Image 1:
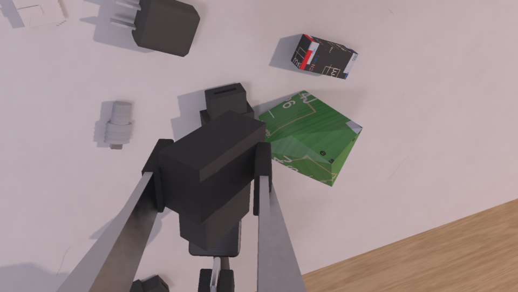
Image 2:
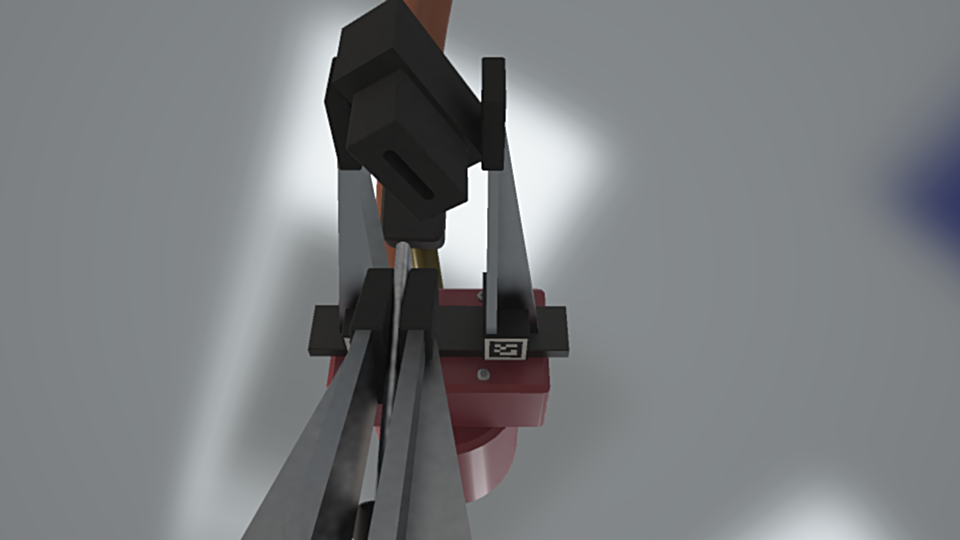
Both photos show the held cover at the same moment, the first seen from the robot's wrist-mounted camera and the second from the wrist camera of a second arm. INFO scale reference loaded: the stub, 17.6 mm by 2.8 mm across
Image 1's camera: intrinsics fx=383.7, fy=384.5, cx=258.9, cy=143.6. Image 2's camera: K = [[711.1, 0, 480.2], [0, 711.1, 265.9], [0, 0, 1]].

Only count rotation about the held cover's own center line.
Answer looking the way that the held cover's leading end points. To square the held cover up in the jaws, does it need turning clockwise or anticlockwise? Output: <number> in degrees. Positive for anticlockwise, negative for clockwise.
32

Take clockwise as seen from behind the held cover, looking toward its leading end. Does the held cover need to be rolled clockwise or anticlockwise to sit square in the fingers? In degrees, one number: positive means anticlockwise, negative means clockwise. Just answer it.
32

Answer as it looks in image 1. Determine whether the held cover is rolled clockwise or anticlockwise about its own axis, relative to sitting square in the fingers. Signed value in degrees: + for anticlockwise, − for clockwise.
-32
